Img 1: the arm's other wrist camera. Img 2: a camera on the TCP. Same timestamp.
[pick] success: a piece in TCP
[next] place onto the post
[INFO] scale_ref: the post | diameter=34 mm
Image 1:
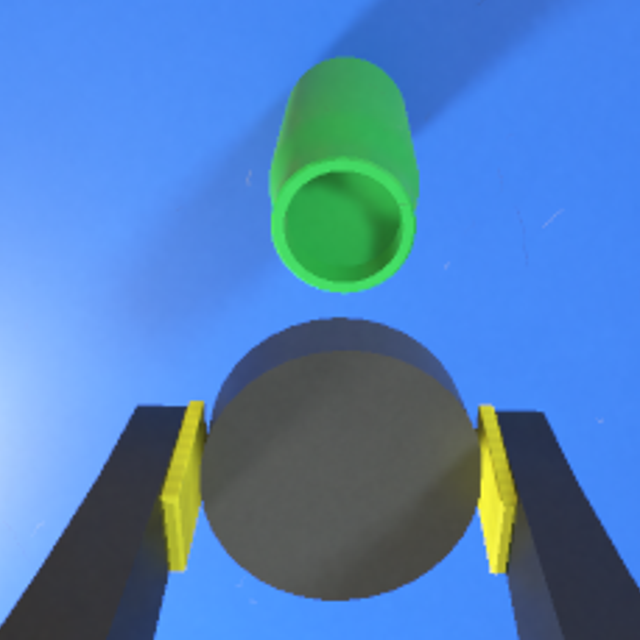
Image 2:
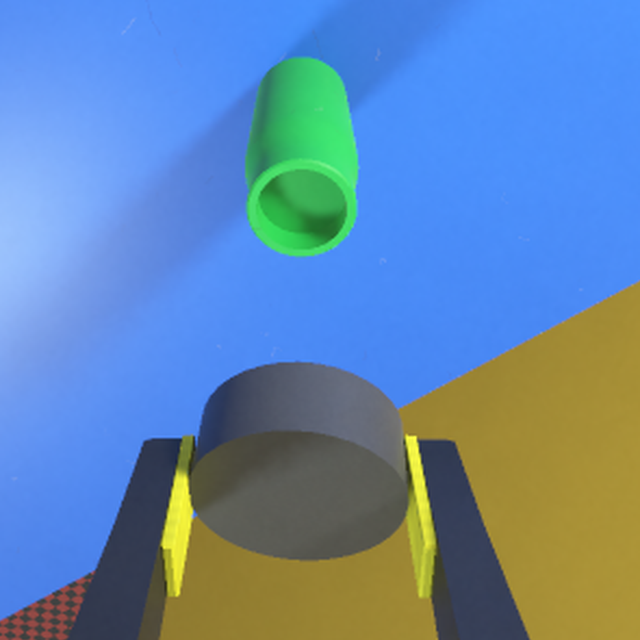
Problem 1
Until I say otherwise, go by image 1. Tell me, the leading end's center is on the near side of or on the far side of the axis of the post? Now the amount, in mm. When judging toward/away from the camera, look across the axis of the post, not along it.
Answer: 0.0 mm
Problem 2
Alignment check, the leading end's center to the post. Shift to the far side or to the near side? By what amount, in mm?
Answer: 0.0 mm
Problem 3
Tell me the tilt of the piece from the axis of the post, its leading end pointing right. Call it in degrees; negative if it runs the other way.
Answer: -3
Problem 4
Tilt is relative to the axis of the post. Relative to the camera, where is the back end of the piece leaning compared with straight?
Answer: Toward the camera
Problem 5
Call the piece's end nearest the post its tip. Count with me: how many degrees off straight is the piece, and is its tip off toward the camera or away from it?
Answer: 9 degrees, away from the camera.
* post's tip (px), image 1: (343, 228)
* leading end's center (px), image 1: (339, 437)
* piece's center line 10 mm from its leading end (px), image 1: (342, 469)
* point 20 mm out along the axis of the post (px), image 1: (342, 262)
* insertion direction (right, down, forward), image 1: [-0.04, -0.49, 0.87]
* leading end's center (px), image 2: (301, 429)
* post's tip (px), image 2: (301, 210)
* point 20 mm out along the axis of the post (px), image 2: (301, 245)
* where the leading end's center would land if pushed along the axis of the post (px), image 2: (301, 210)
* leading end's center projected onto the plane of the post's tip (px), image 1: (343, 228)
